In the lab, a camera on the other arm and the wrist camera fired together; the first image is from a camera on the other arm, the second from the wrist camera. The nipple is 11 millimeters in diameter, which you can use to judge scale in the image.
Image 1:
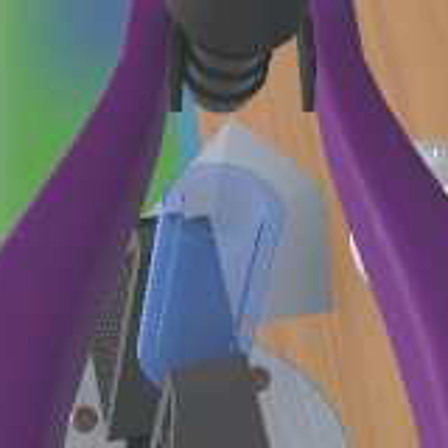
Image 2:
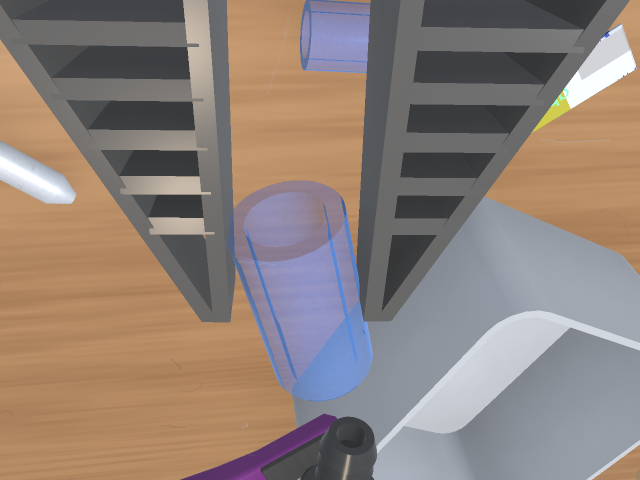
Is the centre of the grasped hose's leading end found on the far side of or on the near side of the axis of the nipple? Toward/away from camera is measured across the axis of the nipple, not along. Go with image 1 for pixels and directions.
near side
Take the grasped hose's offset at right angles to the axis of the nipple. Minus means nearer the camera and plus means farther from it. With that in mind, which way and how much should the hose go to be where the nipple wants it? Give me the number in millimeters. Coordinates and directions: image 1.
+6 mm
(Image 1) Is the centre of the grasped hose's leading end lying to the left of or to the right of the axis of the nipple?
right
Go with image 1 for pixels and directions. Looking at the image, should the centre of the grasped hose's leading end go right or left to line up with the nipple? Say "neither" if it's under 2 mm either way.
left
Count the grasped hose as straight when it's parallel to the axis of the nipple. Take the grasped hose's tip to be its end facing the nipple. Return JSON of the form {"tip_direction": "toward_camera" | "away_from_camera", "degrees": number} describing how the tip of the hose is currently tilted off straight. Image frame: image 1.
{"tip_direction": "away_from_camera", "degrees": 17}
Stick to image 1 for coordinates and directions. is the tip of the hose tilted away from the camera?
yes
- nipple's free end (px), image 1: (219, 84)
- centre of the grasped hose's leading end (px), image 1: (224, 203)
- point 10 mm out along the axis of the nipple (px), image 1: (211, 126)
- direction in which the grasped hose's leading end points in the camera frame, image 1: [0.16, -0.79, -0.59]
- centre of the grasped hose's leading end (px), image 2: (323, 359)
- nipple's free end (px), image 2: (351, 435)
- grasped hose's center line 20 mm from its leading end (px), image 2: (300, 276)
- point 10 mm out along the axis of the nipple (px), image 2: (358, 399)
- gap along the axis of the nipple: 18 mm
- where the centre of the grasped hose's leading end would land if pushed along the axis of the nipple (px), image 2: (312, 429)
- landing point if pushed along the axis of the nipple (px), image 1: (241, 131)
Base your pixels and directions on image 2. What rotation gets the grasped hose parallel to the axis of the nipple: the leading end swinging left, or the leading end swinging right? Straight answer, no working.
left
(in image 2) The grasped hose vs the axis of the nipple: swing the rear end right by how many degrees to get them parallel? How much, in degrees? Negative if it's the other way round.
14
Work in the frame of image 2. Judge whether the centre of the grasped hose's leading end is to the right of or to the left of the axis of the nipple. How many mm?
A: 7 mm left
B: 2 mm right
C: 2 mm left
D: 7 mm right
A
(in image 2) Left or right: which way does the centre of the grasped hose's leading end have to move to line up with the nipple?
right
